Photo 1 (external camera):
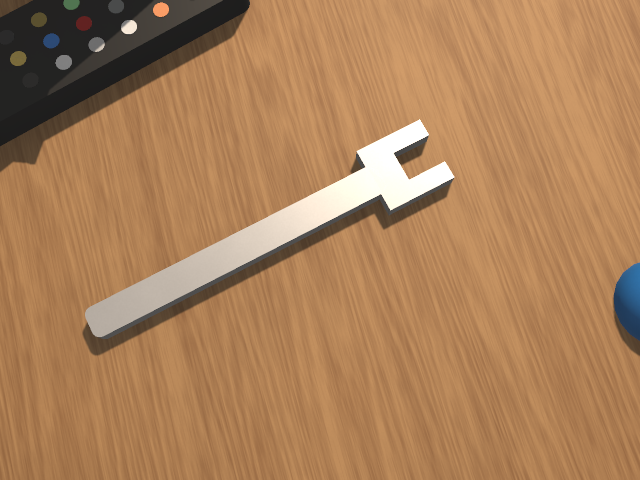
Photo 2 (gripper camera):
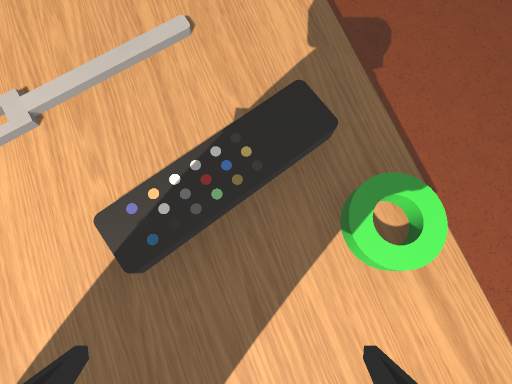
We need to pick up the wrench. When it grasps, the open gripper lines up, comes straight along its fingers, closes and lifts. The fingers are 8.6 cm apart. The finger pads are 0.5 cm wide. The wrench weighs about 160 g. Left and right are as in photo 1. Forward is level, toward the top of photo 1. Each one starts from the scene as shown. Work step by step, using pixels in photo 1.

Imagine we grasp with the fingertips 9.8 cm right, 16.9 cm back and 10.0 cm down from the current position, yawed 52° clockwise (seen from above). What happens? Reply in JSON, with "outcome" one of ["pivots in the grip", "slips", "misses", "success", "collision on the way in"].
Open fingertips: [222, 138] and [330, 302]
Their height above the table: 0.7 cm
Way in: clear.
The fingers overlap it by 0.2 cm from their tips.
Width at the pads: 1.4 cm
Once gripped, the pads press on it about 5° from head-on.
Weight: about 160 g
Center of mass: [284, 228]
The pads can hold that.
Answer: {"outcome": "success"}

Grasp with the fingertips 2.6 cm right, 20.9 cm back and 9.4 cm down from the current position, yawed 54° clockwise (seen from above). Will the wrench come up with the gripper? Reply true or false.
Open fingertips: [47, 220] and [143, 402]
Their height above the table: 1.4 cm
Way in: clear.
Between the pads: nothing. They close 0.5 cm short of it.
Answer: false

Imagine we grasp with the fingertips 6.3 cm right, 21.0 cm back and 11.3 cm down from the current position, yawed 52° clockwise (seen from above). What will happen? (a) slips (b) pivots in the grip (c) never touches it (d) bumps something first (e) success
Open fingertips: [144, 236] and [246, 403]
Their height above the table: -0.6 cm
Way in: a finger hits the table at [152, 226].
Answer: d

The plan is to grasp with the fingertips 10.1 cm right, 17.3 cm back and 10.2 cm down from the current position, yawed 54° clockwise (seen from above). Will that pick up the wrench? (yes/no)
Open fingertips: [233, 147] and [334, 315]
Their height above the table: 0.5 cm
Way in: clear.
The fingers overlap it by 0.4 cm from their tips.
Width at the pads: 1.3 cm
Once gripped, the pads press on it head-on.
Weight: about 160 g
Center of mass: [284, 228]
The pads can hold that.
Answer: yes

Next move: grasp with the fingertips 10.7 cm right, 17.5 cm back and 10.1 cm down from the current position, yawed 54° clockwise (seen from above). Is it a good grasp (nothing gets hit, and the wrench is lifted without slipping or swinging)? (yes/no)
Open fingertips: [244, 150] and [347, 318]
Their height above the table: 0.6 cm
Way in: clear.
The fingers overlap it by 0.3 cm from their tips.
Width at the pads: 1.3 cm
Once gripped, the pads press on it head-on.
Weight: about 160 g
Center of mass: [284, 228]
The pads can hold that.
Answer: yes
